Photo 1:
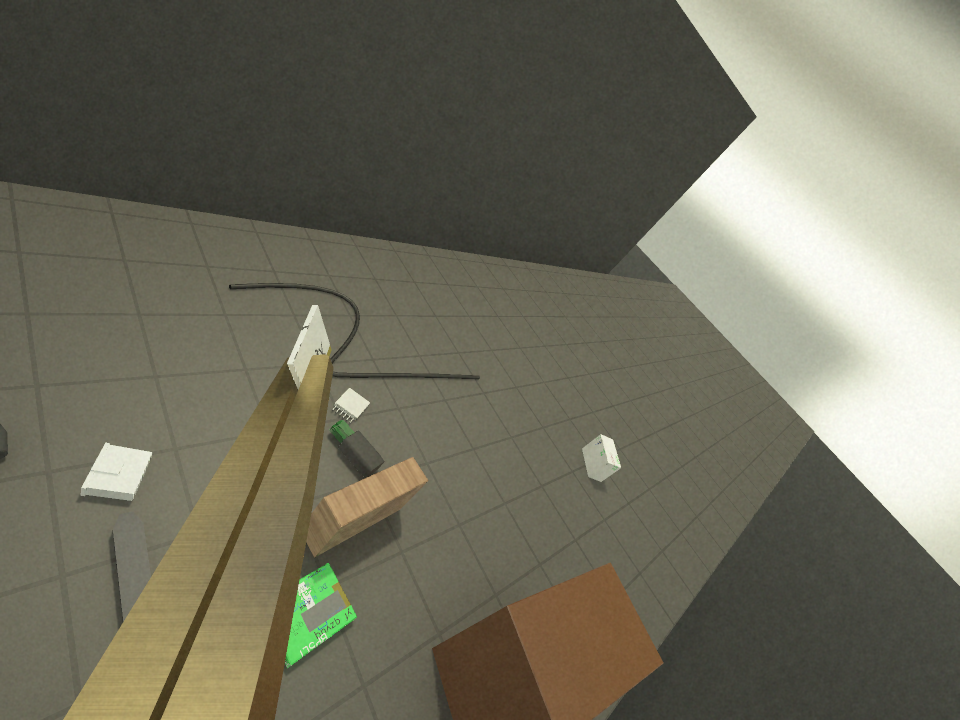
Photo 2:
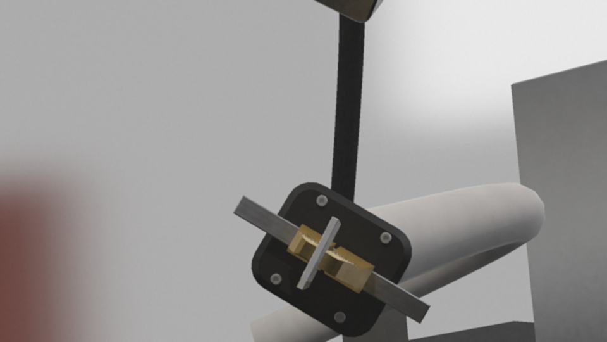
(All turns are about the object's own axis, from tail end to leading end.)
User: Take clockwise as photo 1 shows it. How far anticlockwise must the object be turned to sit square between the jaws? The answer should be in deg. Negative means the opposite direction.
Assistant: +3
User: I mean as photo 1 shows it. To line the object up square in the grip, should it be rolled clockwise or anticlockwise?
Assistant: anticlockwise
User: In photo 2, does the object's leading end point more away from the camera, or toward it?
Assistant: toward
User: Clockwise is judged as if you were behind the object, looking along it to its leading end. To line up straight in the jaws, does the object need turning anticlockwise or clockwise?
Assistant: anticlockwise
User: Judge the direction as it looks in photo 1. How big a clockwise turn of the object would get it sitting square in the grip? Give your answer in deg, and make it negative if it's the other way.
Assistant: -3
